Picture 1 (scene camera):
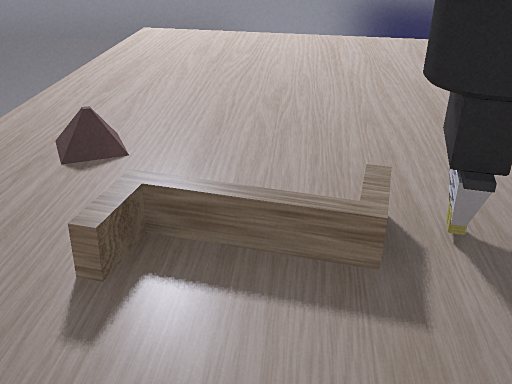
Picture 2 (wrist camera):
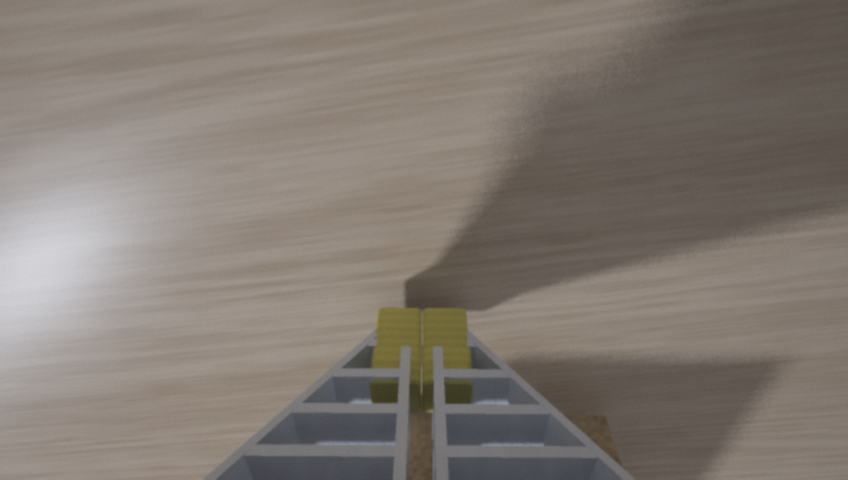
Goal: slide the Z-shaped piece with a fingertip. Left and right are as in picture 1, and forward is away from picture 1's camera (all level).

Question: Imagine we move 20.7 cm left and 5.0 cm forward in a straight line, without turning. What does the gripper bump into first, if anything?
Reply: The Z-shaped piece
